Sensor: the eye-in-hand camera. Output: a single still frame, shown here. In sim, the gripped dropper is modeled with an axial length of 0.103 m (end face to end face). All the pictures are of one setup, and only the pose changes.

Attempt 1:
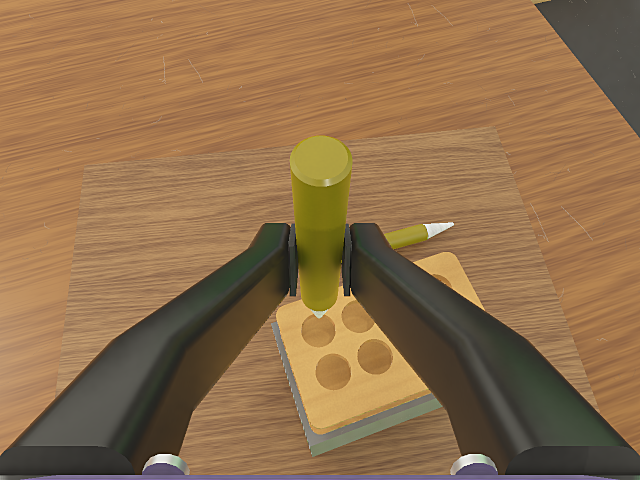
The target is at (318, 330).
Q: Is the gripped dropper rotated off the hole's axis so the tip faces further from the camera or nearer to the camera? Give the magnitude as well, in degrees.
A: 0°

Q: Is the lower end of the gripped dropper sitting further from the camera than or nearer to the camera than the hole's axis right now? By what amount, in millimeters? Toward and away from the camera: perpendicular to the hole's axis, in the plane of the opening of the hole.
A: further, 0.2 mm

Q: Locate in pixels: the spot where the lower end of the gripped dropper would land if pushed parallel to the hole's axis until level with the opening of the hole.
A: (319, 329)

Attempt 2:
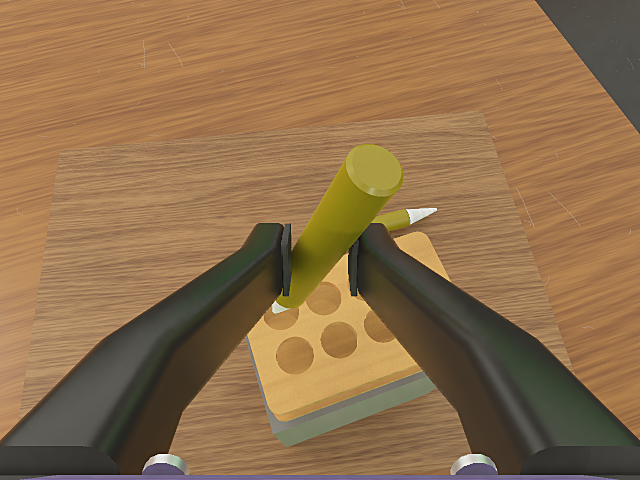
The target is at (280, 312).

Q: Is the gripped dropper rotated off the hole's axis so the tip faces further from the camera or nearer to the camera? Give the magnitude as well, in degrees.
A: further, 5°

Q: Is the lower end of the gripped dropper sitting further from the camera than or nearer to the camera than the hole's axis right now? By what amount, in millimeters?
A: nearer, 2.0 mm

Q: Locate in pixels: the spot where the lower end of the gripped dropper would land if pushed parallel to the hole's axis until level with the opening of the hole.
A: (277, 318)

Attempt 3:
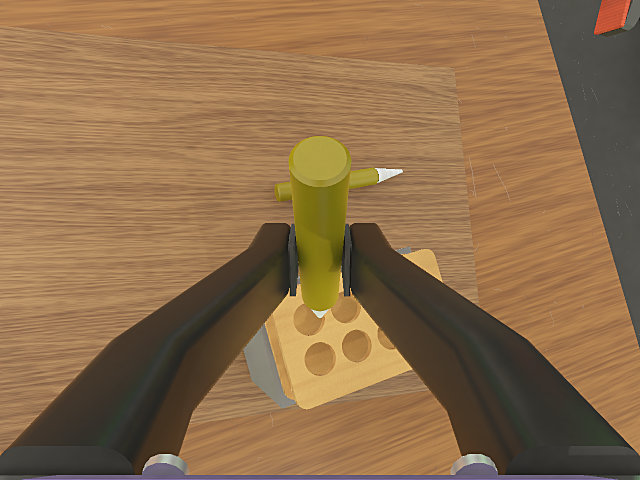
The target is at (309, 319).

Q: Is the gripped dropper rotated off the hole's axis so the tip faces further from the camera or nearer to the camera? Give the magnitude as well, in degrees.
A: further, 18°

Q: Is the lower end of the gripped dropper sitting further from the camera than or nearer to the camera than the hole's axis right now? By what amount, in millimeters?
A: nearer, 4.3 mm

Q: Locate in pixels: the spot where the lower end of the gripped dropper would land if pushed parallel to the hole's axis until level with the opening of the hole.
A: (300, 314)

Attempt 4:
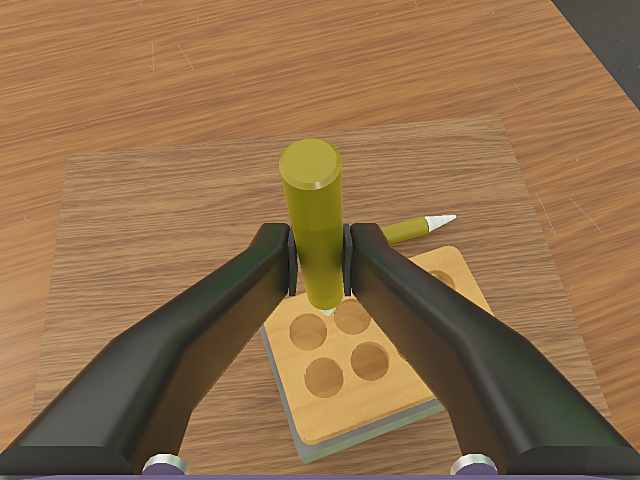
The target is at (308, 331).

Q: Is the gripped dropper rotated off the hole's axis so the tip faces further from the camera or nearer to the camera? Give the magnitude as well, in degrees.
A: 0°

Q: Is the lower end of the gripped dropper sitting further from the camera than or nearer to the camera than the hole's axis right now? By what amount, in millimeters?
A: further, 6.7 mm

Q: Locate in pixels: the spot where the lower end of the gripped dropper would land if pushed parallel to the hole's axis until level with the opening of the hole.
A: (327, 315)

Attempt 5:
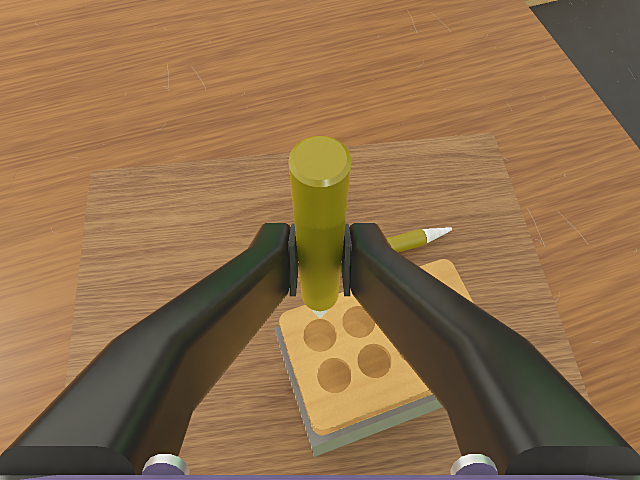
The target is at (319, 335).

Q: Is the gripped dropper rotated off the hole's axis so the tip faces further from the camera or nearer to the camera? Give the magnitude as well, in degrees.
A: 0°

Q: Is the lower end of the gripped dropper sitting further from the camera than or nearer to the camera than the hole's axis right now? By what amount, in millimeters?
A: 0.0 mm

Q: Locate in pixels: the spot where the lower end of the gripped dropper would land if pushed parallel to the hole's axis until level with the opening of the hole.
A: (319, 335)

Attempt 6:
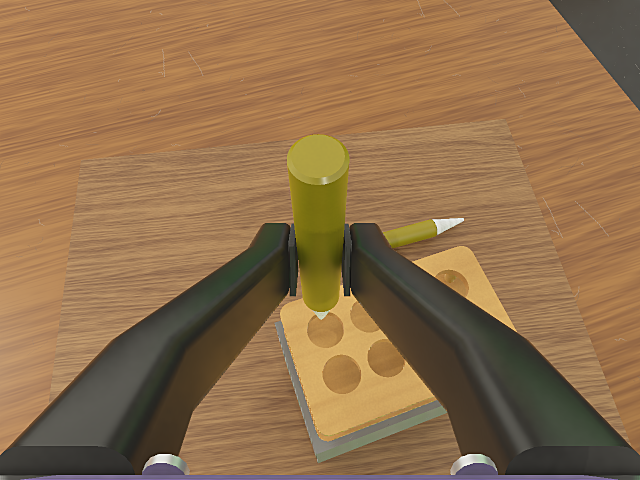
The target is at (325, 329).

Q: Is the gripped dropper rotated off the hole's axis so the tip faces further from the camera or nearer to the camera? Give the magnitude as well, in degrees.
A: 0°

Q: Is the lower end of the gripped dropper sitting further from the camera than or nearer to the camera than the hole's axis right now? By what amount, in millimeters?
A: further, 3.4 mm

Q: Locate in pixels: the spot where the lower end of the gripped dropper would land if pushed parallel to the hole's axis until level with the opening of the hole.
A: (321, 321)

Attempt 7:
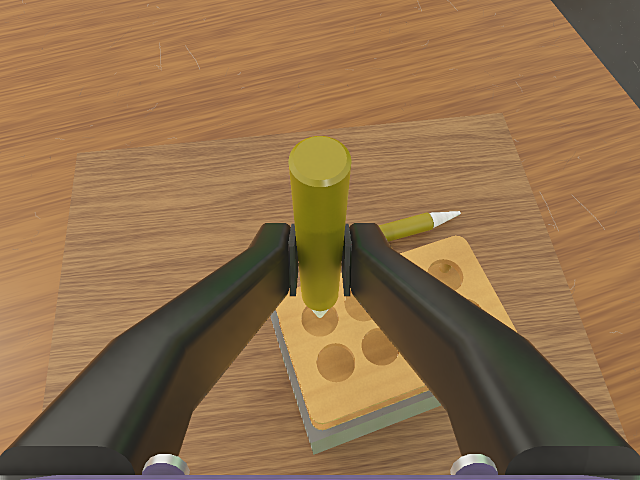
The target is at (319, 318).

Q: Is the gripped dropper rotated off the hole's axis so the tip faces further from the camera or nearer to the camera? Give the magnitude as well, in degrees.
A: 0°

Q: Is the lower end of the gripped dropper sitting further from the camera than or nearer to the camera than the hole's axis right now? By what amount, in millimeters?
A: 0.0 mm

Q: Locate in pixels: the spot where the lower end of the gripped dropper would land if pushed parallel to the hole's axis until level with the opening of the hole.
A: (319, 318)

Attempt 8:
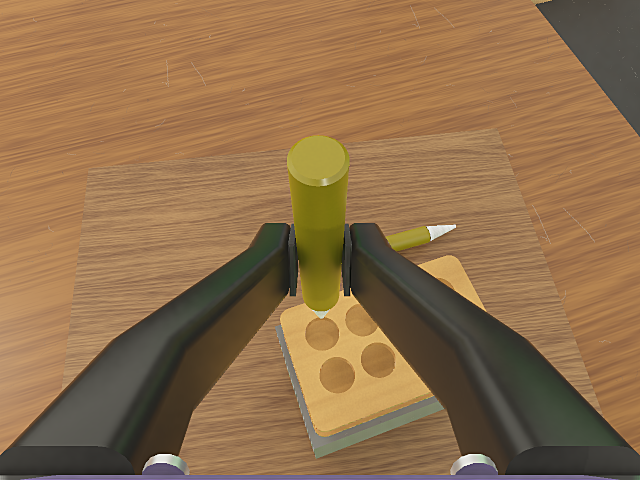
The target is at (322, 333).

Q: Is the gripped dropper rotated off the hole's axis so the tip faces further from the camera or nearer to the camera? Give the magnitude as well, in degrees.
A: 0°

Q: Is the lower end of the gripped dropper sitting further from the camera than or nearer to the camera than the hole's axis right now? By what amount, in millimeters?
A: further, 0.9 mm

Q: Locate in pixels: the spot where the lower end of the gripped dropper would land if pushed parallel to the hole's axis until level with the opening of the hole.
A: (321, 331)
